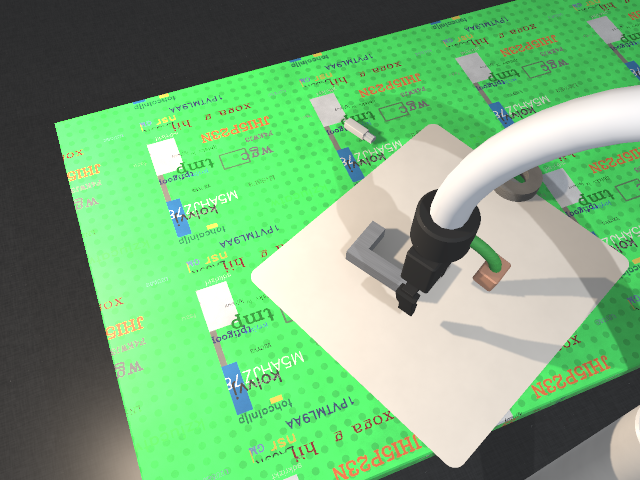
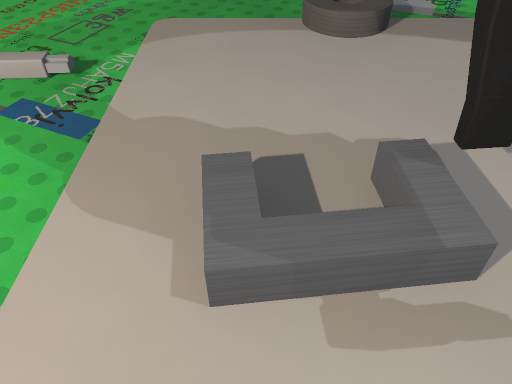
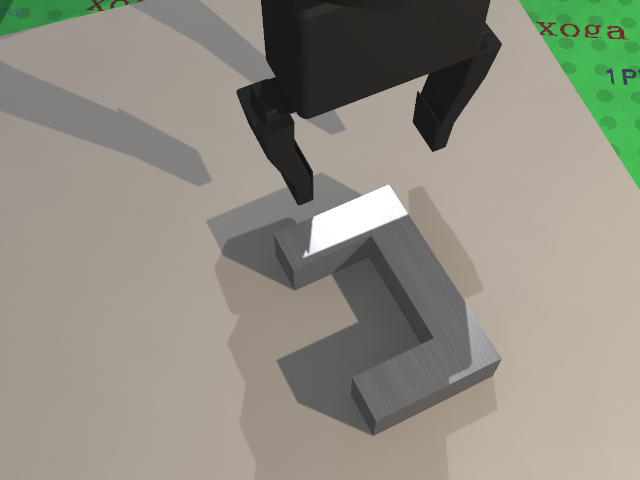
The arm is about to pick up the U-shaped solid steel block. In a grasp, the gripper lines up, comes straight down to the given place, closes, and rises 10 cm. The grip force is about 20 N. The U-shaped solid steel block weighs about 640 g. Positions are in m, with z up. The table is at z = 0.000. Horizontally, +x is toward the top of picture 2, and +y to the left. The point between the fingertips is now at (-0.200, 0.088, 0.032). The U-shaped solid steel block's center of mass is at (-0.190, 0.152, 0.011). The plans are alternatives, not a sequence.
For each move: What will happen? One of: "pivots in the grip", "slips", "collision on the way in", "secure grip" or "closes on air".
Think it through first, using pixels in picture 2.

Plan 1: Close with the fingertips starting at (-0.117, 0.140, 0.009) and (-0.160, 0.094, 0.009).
Open fingertips: (336, 124) and (453, 177)
Their height above the table: 0.009 m
Way in: clear.
The fingers overlap it by 0.012 m from their tips.
They meet a corner or a slope.
That's too steep for friction to hold.
Answer: slips

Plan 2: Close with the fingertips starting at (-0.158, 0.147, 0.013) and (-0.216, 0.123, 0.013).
Open fingertips: (335, 168) and (430, 275)
Their height above the table: 0.013 m
Way in: clear.
The fingers overlap it by 0.008 m from their tips.
Width at the pads: 0.023 m
Once gripped, the pads press on it head-on.
Weight: about 640 g
Center of mass: (333, 224), 0.026 m horizontally from the middle of where it's gripped
The pads can hold that.
Answer: secure grip

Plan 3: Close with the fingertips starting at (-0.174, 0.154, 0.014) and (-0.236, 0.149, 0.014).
Open fingertips: (323, 191) and (366, 330)
Their height above the table: 0.014 m
Way in: clear.
The fingers overlap it by 0.008 m from their tips.
Width at the pads: 0.021 m
Once gripped, the pads press on it head-on.
Weight: about 640 g
Center of mass: (333, 224), 0.014 m horizontally from the middle of where it's gripped
The pads can hold that.
Answer: secure grip

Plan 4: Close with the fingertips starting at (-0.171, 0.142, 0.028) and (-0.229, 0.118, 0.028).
Open fingertips: (356, 158) and (475, 280)
Their height above the table: 0.028 m
Way in: clear.
Between the pads: nothing. They close 0.007 m short of it.
Answer: closes on air

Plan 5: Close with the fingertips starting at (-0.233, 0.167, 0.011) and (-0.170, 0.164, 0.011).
Open fingertips: (303, 323) and (300, 189)
Their height above the table: 0.011 m
Way in: clear.
The fingers overlap it by 0.010 m from their tips.
Width at the pads: 0.023 m
Once gripped, the pads press on it head-on.
Weight: about 640 g
Center of mass: (333, 224), 0.021 m horizontally from the middle of where it's gripped
The pads can hold that.
Answer: secure grip

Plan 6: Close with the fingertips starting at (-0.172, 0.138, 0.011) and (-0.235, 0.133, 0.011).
Open fingertips: (360, 193) and (416, 330)
Their height above the table: 0.011 m
Way in: clear.
The fingers overlap it by 0.010 m from their tips.
Width at the pads: 0.021 m
Once gripped, the pads press on it head-on.
Weight: about 640 g
Center of mass: (333, 224), 0.020 m horizontally from the middle of where it's gripped
The pads can hold that.
Answer: secure grip
